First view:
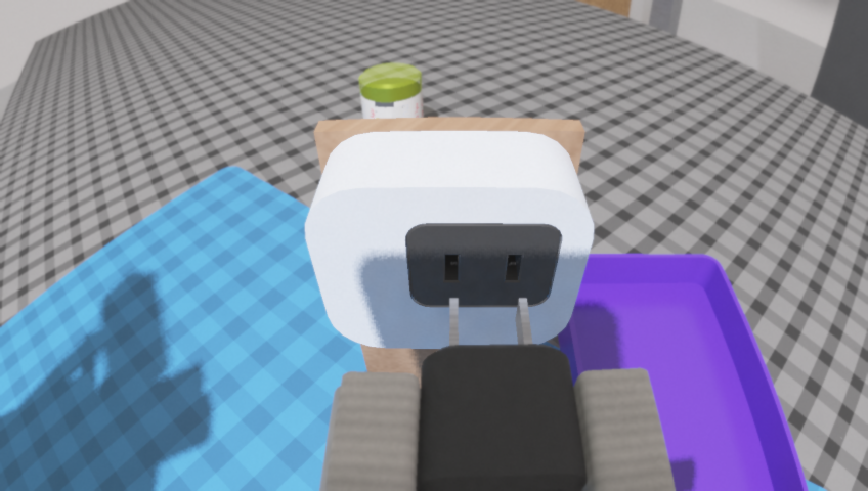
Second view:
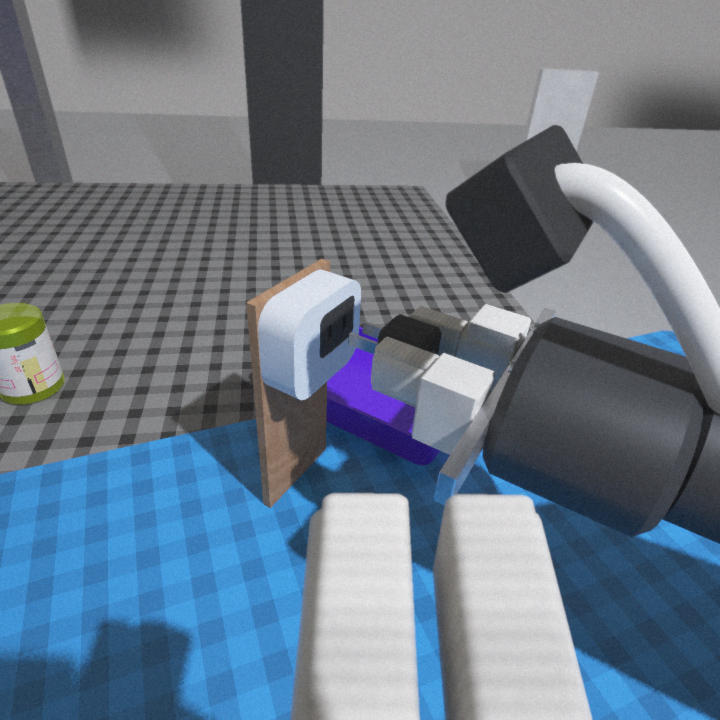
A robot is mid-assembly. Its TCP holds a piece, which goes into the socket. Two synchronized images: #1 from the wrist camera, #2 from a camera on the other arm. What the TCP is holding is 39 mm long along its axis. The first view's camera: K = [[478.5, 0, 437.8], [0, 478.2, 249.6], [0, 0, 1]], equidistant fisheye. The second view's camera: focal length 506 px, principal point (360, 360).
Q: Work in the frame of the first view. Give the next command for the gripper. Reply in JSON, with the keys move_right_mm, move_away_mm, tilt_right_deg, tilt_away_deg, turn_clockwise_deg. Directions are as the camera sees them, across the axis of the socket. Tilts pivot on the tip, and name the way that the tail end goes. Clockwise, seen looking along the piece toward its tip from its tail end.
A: {"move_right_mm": -0.5, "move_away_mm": 0.3, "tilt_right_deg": 0, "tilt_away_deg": 0, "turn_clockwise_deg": 0}
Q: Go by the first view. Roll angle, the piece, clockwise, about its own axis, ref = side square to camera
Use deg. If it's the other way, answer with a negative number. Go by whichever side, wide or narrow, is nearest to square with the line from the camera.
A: 6
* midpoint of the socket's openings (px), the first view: (482, 269)
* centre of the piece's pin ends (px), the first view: (487, 307)
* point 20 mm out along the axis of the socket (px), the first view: (487, 350)
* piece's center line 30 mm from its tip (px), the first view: (495, 457)
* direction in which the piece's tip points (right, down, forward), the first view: [0.02, -0.69, 0.72]
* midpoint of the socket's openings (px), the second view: (337, 326)
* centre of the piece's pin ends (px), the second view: (356, 332)
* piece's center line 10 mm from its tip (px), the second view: (374, 339)
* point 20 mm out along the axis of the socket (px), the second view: (372, 339)
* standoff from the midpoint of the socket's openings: 10.4 mm
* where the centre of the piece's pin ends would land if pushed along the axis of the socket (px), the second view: (338, 325)
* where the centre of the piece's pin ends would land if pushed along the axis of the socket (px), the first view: (484, 267)
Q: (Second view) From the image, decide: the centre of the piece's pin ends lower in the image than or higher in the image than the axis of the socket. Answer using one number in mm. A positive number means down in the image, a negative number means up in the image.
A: -0.5
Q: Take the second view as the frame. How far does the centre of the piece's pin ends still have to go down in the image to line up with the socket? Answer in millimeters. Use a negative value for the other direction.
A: 0.5
